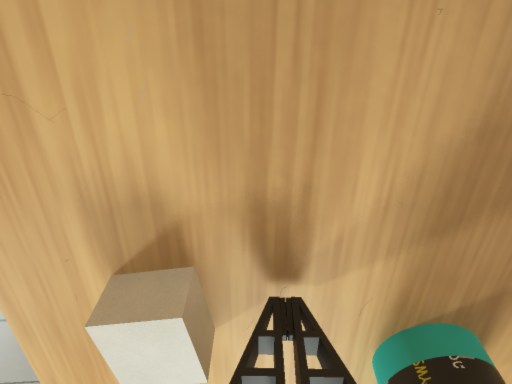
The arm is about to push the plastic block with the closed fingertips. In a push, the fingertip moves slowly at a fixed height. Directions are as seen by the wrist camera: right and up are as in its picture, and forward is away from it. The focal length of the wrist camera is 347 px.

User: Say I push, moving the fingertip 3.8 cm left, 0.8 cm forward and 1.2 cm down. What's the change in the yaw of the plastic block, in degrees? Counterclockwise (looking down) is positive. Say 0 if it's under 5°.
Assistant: -19

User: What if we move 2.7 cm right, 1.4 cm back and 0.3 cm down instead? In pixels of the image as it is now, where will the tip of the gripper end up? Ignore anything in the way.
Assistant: (366, 320)
